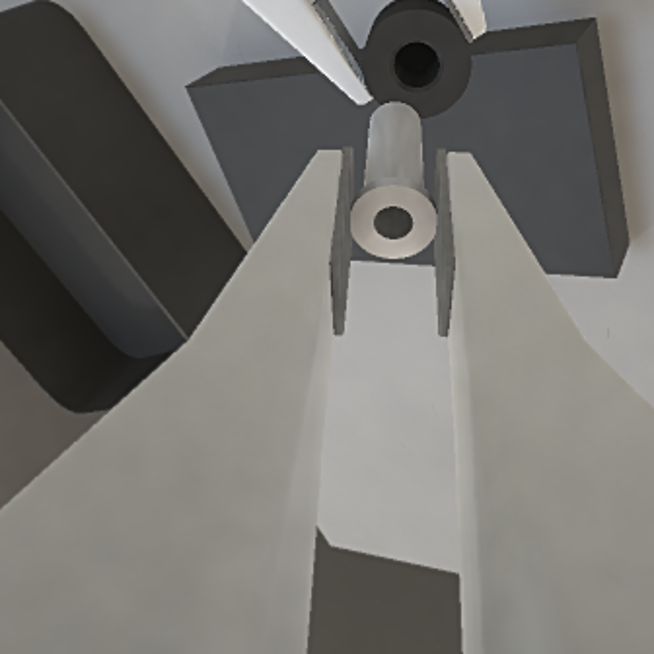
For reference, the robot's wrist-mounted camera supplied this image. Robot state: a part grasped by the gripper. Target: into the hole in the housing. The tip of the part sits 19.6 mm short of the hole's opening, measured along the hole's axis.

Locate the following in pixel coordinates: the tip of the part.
(395, 125)
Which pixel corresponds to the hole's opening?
(416, 66)
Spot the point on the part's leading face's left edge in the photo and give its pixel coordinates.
(369, 125)
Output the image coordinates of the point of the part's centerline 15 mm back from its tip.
(394, 171)
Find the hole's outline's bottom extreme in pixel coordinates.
(416, 88)
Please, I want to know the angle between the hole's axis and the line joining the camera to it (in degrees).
12
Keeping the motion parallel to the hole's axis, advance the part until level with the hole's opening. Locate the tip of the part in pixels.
(397, 94)
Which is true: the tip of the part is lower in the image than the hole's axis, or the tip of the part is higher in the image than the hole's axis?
lower
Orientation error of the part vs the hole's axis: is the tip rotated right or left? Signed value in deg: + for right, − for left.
-1
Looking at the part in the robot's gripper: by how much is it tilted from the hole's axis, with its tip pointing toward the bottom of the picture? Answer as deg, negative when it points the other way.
-9
